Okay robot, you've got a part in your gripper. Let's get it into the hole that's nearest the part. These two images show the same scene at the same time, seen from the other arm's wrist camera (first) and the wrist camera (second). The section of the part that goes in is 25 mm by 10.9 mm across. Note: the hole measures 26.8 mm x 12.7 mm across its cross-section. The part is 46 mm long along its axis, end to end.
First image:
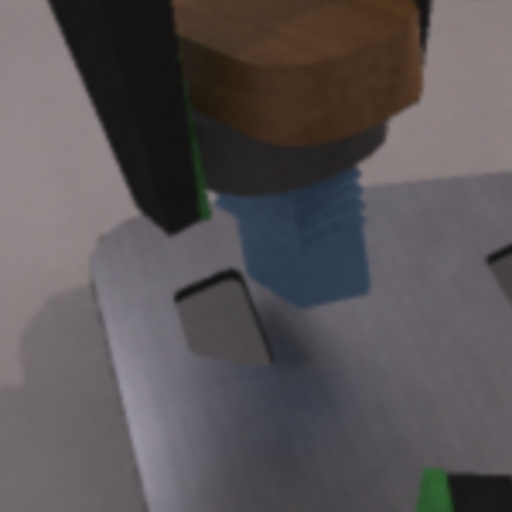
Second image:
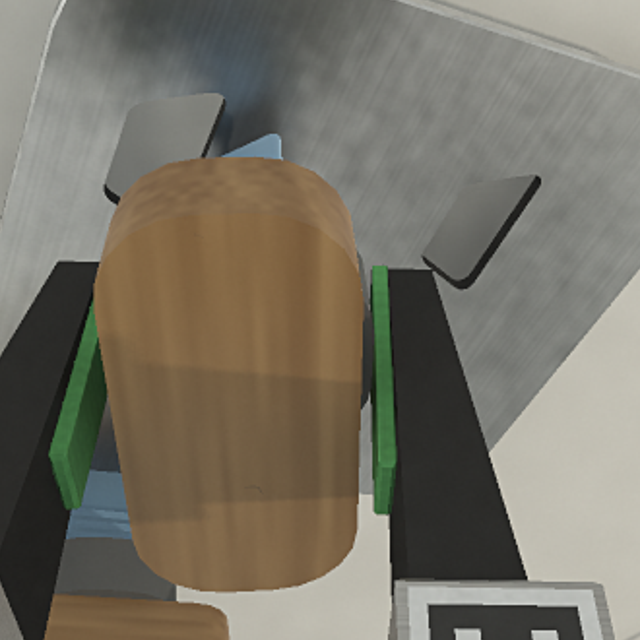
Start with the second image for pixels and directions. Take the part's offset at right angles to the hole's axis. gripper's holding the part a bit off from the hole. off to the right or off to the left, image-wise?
to the right

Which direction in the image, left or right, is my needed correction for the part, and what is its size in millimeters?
Left, 11.7 mm

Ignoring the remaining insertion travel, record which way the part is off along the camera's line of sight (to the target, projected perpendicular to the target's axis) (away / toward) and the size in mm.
Away, 5.4 mm

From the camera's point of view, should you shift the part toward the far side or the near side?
The near side

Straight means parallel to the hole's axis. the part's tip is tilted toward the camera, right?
no

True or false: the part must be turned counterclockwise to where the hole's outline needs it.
False

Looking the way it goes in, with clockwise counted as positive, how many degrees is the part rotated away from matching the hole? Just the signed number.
-22

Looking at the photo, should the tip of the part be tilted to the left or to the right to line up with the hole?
To the left.

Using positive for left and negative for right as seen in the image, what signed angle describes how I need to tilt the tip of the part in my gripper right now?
6°

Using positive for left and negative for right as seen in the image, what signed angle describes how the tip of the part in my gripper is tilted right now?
-6°
